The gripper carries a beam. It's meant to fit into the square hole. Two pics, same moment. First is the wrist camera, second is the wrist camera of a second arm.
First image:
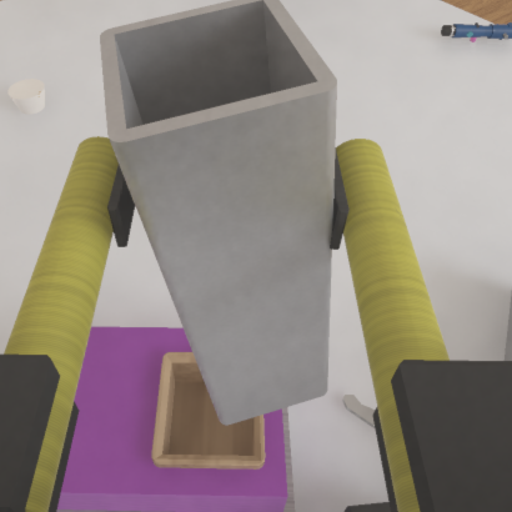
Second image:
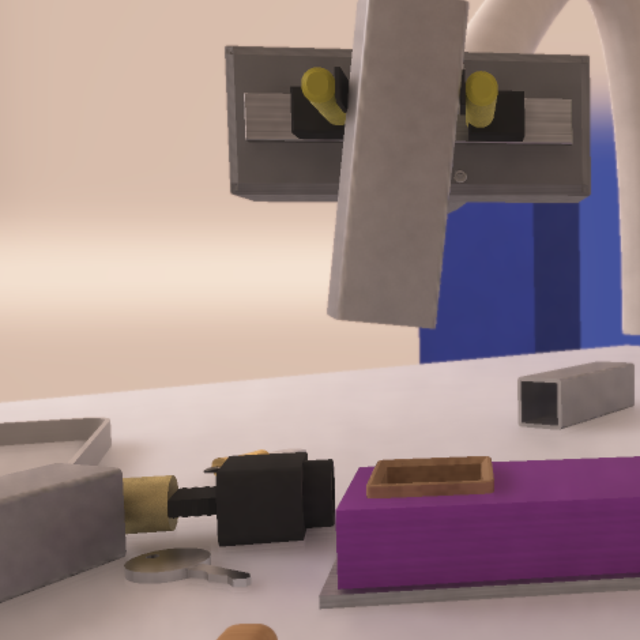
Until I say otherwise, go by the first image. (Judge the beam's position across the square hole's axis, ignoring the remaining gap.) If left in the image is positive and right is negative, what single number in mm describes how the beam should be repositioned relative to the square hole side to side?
+15.6 mm
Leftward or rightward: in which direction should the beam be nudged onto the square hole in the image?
Leftward
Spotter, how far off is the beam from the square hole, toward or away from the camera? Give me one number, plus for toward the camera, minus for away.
+4.3 mm
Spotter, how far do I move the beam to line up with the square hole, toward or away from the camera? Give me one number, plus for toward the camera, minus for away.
-4.3 mm
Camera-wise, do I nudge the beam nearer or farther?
farther
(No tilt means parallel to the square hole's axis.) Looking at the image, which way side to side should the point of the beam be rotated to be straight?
Left
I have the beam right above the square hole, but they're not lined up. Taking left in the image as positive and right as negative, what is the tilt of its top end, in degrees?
7°
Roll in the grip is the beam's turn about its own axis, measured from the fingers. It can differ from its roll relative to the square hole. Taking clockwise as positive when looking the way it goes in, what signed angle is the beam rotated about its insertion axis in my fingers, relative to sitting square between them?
-14°
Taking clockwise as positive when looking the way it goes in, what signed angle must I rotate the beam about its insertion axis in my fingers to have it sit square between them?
14°
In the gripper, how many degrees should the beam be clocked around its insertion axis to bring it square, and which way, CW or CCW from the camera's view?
14° CW
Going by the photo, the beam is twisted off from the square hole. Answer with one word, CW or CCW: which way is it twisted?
CCW
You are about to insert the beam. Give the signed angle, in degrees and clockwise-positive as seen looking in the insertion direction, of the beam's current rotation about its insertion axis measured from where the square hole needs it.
-14°
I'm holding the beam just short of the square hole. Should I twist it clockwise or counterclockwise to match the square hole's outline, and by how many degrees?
Clockwise, 14 degrees.
